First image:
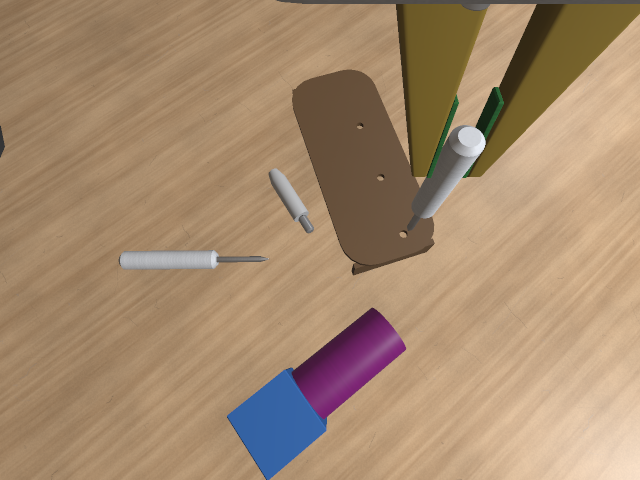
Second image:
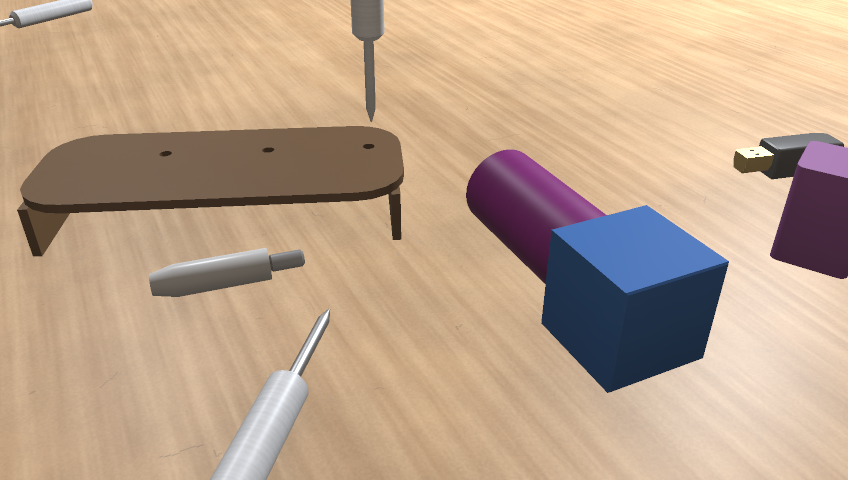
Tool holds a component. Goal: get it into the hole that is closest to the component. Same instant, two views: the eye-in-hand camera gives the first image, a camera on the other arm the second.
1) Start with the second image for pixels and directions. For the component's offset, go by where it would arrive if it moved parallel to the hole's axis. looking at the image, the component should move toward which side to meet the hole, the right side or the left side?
the left side
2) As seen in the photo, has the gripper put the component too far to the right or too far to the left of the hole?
It has put it too far to the right.
